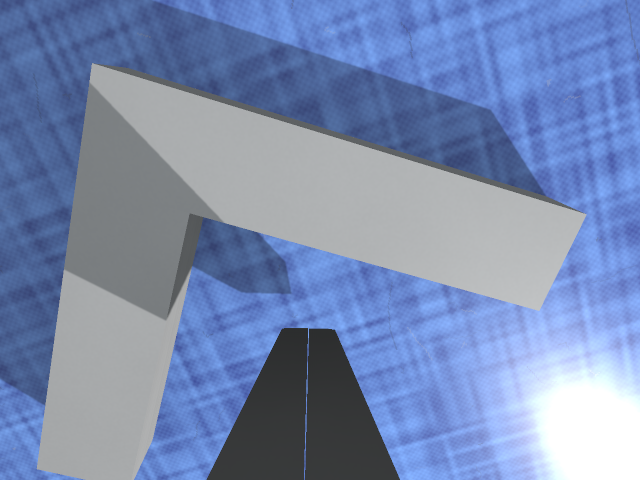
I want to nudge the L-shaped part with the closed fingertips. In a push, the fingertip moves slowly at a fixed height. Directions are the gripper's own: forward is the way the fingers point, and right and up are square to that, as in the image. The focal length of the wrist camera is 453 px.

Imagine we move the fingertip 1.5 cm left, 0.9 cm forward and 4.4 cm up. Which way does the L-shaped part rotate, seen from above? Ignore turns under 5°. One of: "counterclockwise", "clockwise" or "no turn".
counterclockwise
